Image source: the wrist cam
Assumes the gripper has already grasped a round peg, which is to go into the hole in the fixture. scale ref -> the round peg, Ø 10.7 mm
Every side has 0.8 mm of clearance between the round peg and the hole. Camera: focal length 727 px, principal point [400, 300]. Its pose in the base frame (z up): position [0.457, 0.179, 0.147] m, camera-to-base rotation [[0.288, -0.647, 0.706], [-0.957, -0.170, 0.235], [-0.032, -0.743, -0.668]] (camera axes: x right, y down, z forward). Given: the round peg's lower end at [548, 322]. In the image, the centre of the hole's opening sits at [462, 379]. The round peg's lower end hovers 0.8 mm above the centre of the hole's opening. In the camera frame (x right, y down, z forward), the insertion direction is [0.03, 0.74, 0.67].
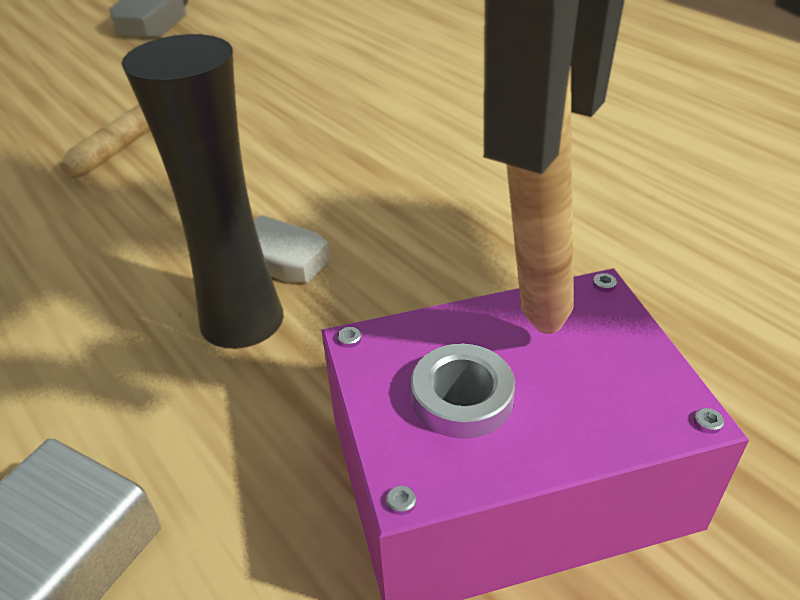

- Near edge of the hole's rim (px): [459, 402]
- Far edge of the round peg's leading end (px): [548, 310]
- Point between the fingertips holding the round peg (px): [547, 128]
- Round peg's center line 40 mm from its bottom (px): [540, 183]
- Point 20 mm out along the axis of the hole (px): [465, 305]
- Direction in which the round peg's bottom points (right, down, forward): [0.19, 0.62, 0.76]
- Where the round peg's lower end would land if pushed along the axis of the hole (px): [547, 325]

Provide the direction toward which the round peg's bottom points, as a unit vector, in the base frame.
[0.19, -0.11, -0.98]

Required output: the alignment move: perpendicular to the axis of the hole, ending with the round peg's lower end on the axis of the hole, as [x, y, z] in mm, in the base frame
[-19.8, 14.0, 0.0]

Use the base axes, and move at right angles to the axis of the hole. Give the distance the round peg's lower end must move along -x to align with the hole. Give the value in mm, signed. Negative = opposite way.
19.8

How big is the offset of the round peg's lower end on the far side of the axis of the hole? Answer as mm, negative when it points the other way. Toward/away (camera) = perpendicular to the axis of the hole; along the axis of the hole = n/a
18.1

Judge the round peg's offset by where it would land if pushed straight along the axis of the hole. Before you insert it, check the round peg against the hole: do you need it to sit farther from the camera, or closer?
Closer

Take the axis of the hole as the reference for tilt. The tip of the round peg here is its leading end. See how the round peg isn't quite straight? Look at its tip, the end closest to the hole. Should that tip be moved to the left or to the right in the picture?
Left

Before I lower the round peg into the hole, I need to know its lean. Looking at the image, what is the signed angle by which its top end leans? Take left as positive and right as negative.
8°

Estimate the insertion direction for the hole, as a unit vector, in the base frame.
[0.00, 0.00, -1.00]

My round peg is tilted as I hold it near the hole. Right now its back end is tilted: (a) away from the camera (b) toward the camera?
b
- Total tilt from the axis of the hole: 13°
